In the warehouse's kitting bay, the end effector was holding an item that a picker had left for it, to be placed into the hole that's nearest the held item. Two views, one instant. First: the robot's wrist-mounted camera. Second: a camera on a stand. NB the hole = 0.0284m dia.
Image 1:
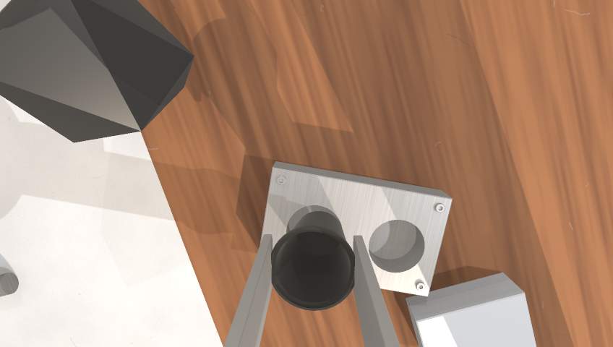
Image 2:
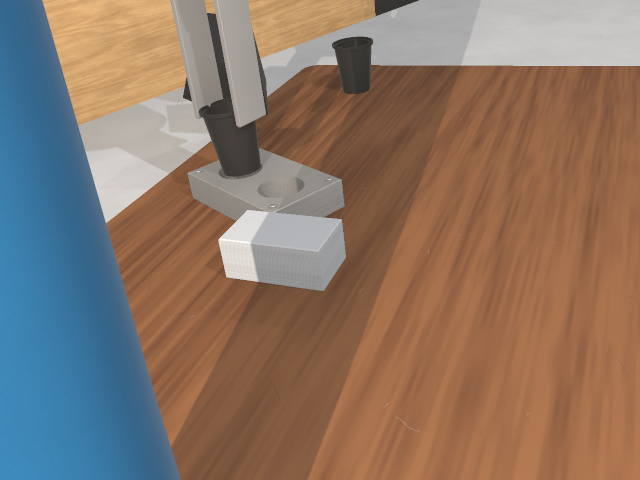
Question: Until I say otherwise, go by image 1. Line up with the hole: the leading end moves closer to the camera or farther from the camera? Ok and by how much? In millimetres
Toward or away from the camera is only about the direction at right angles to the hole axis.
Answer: Closer, 0.6 mm
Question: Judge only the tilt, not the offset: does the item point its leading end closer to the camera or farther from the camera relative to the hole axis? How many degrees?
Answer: Farther, 0.4°
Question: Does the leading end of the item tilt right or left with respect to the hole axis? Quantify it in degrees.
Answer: Right, 4.4°
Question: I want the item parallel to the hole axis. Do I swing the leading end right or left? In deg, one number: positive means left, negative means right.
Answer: 4.4
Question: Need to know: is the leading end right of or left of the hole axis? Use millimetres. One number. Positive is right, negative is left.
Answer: 2.4
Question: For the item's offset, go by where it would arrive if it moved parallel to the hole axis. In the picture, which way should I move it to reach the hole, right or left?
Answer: left
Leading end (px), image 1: (319, 234)
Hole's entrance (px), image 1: (314, 232)
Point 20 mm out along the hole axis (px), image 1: (314, 247)
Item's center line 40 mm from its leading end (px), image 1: (312, 267)
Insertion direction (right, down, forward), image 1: [0.02, -0.19, 0.98]
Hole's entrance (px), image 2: (240, 169)
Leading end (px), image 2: (242, 169)
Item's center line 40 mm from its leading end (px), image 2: (227, 108)
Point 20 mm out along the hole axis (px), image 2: (235, 140)
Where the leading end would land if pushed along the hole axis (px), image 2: (242, 170)
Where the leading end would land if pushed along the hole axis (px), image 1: (319, 233)
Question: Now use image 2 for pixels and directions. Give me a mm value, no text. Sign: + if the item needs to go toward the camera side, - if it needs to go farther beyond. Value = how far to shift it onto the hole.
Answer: -2.2
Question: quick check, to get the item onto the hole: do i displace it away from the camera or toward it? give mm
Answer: away from the camera, 2.2 mm
